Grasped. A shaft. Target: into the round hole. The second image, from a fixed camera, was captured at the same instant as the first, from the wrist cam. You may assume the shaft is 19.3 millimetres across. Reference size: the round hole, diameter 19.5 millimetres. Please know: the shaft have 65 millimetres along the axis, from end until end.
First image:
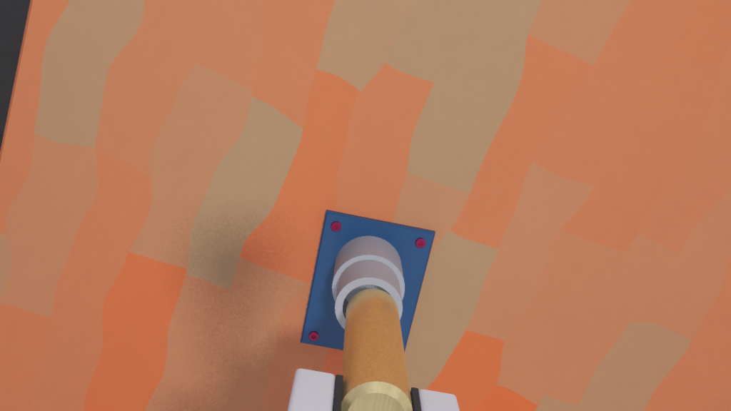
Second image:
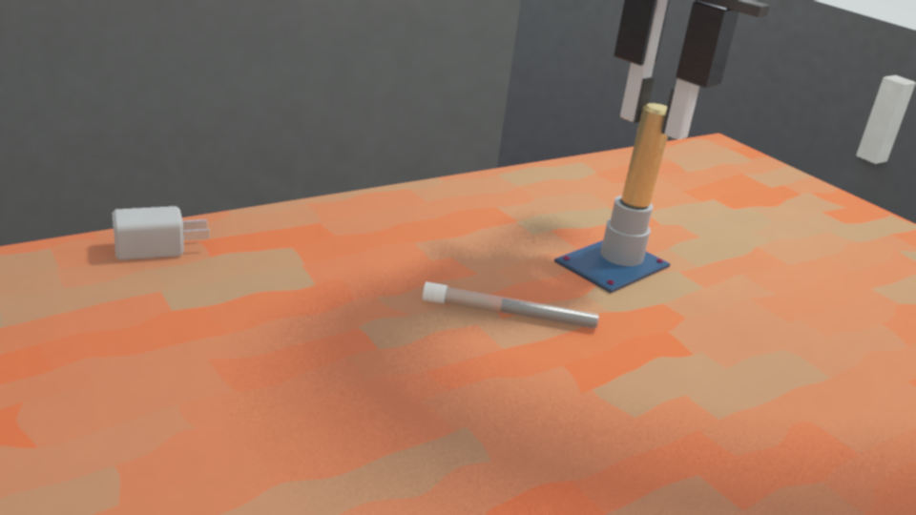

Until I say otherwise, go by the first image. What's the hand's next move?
Tilt the shaft's back end 3 degrees away from the camera, pivoting on its leading end. Move the shaft 1 mm left and 1 mm toward the camera. Then push it straight in.
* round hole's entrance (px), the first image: [368, 308]
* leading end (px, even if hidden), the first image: [372, 310]
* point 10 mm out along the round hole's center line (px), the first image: [368, 321]
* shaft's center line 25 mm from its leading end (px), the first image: [373, 343]
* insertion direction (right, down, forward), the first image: [0.00, -0.29, 0.96]
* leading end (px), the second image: [635, 203]
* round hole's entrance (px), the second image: [633, 203]
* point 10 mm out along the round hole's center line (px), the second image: [636, 189]
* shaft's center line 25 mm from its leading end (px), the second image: [644, 167]
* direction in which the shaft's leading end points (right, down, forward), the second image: [-0.14, 0.89, 0.43]
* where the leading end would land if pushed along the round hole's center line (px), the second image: [635, 204]
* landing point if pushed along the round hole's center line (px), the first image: [372, 310]
